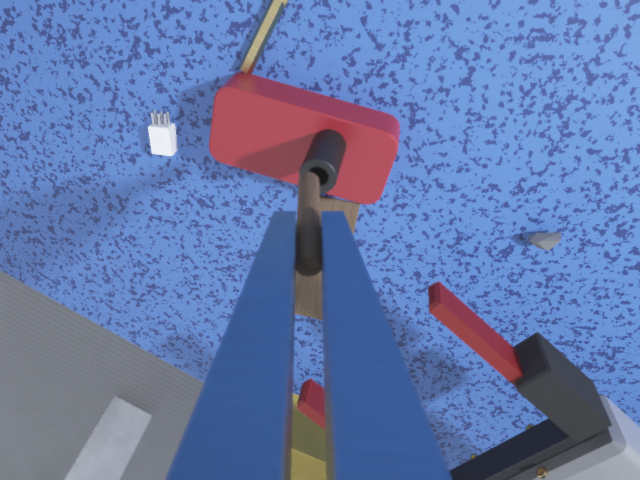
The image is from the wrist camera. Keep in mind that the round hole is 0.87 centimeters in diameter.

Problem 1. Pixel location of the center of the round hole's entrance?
[317, 177]
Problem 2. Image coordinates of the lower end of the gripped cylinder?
[308, 180]
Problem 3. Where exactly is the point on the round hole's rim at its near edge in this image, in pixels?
[320, 168]
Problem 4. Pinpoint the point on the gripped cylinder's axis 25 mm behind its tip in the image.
[308, 215]
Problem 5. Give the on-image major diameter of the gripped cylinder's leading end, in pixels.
18
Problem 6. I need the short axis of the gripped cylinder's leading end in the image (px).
15
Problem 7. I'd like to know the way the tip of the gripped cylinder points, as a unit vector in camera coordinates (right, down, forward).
[0.00, -0.58, 0.82]
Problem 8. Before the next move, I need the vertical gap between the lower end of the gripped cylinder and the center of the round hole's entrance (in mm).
11.1
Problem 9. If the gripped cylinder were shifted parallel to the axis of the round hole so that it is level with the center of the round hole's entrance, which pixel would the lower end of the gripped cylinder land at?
[313, 167]
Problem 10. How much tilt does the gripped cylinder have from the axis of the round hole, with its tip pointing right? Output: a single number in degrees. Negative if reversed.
-10
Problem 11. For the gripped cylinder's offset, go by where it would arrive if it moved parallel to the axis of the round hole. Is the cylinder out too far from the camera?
No
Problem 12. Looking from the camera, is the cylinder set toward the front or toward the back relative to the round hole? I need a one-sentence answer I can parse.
It is set toward the front.
